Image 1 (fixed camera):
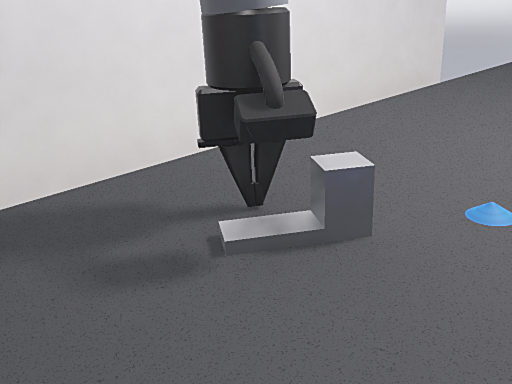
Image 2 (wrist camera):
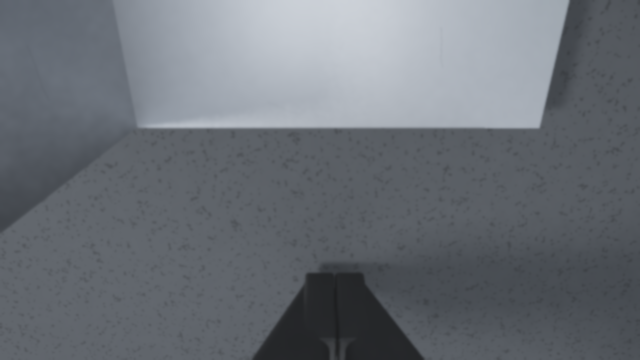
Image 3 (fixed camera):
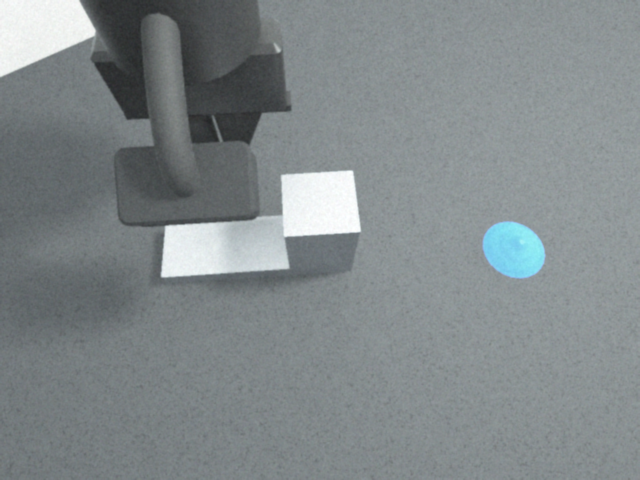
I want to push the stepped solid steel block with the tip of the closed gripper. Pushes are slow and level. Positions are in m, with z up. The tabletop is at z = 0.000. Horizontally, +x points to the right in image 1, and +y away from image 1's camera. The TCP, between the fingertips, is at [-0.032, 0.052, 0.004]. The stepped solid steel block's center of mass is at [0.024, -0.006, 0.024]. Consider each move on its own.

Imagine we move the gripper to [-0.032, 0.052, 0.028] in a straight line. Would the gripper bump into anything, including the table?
No.

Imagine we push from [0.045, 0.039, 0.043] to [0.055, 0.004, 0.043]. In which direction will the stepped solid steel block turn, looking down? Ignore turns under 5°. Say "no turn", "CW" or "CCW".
CW

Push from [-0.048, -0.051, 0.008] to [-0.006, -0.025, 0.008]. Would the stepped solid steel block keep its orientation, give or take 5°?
No.

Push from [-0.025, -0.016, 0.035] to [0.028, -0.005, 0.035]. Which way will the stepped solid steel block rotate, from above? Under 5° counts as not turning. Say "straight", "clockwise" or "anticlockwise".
straight

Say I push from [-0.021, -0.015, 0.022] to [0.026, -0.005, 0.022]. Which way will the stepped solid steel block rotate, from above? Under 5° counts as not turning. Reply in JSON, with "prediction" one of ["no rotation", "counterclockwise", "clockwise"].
{"prediction": "no rotation"}

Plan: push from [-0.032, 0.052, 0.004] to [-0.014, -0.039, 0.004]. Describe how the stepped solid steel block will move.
It slides, and turns counterclockwise by about 45° (seen from above).
